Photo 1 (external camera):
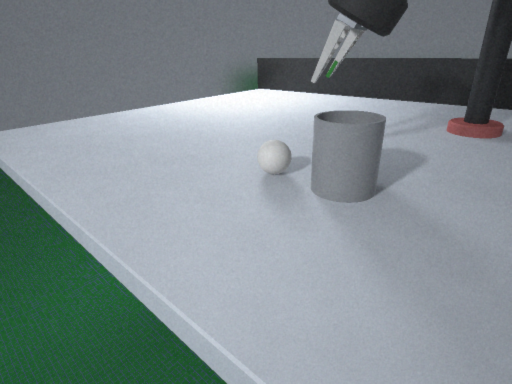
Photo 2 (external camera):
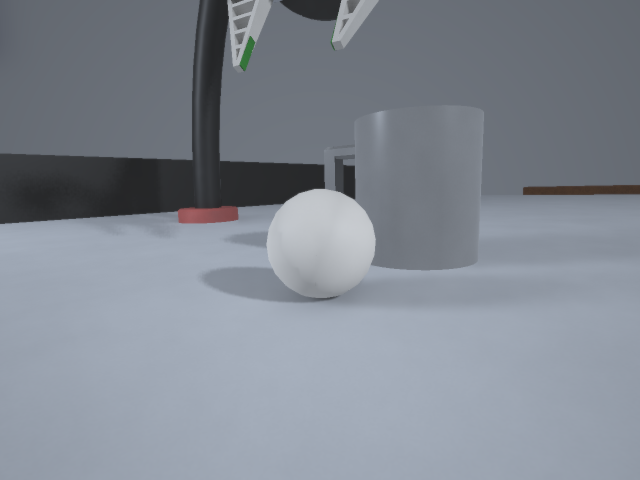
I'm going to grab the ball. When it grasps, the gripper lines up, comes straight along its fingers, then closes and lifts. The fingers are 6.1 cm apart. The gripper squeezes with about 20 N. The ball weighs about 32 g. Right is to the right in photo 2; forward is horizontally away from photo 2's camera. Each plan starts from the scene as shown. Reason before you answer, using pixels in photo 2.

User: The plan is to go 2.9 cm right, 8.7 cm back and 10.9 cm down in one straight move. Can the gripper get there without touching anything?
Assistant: Path of the gripper's tip: [284, 58] to [351, 282]
Height above the table: 12.1 cm to 1.2 cm
After 10.6 cm, the body of the gripper hits the mug at [371, 116].
Answer: No.

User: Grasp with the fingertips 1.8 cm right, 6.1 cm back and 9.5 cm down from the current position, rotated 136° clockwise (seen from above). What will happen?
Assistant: Open fingertips: [250, 241] and [384, 232]
Their height above the table: 2.6 cm
Way in: clear.
The fingers overlap it by 2.2 cm from their tips.
Width at the pads: 4.6 cm
Once gripped, the pads press on it about 15° from head-on.
Weight: about 32 g
Center of mass: [321, 243]
The pads can hold that.
Answer: It's held firmly, and lifts cleanly.

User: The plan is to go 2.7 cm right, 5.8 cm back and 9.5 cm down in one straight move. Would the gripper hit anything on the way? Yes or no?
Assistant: Path of the gripper's tip: [284, 58] to [340, 235]
Height above the table: 12.1 cm to 2.6 cm
After 9.8 cm, the body of the gripper hits the mug at [361, 121].
Answer: Yes

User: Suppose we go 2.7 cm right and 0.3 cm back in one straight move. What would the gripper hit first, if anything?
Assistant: Path of the gripper's tip: [284, 58] to [330, 54]
Height above the table: 12.1 cm to 12.1 cm
Nothing is in the way.
Answer: Nothing

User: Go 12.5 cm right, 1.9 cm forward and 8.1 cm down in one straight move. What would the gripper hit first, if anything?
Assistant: Path of the gripper's tip: [284, 58] to [482, 194]
Height above the table: 12.1 cm to 4.0 cm
After 8.3 cm, a finger hits the mug at [477, 112].
Answer: The mug
